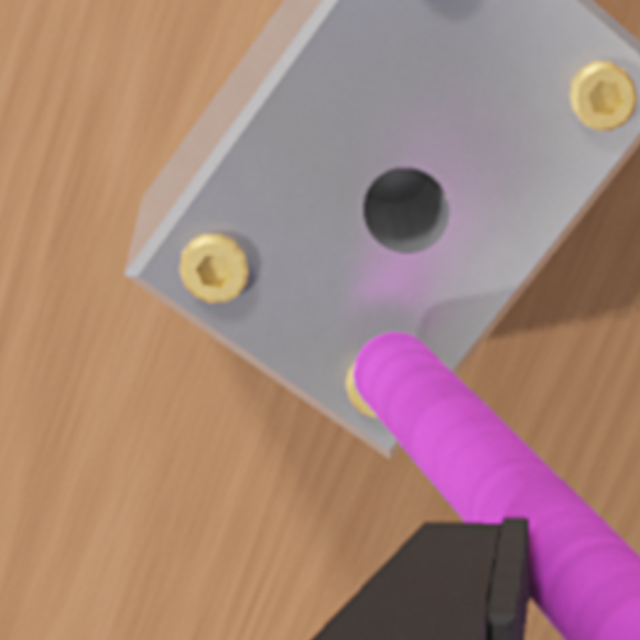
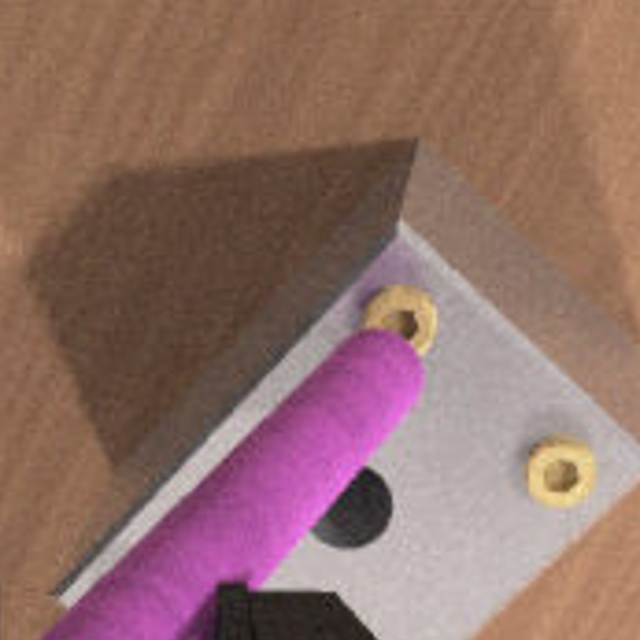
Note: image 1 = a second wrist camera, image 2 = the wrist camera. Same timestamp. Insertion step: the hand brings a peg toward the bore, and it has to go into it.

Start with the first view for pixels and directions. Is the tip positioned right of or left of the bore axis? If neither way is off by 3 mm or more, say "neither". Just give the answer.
neither
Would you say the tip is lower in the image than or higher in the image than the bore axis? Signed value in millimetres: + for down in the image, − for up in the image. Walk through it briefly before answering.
Tip at (394, 372), bore at (406, 210)
Gap along the axis ≈ 5.9 mm
Pushed straight in, it lands at (390, 353)
Its miss has a component of 141.7 px down in the image
Scale that way ≈ 11.1 px/mm
Offset = 141.7 / 11.1 = 12.8 mm
Final answer: 12.8
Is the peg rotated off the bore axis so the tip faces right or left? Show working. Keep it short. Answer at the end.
Tip at (394, 372)
50 mm back along its center line: (588, 582)
If it were straight, that would be at (444, 602)
The difference has a component of 145.8 px right
At about 15.26 px/mm, that's 145.8 / 15.26 = 9.6 mm
Its tail end leans asin(9.6 / 50) = 11° that way, so its tip points left
Final answer: left
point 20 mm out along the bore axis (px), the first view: (424, 267)
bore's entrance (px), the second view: (346, 505)
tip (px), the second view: (377, 375)
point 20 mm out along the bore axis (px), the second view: (323, 600)
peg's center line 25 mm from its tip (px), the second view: (278, 481)
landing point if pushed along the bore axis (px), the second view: (382, 353)
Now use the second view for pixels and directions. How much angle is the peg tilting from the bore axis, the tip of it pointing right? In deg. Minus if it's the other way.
11
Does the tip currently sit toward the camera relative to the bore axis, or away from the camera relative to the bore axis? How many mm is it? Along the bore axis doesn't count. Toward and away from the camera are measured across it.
toward, 13.0 mm
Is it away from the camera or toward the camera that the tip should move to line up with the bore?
away
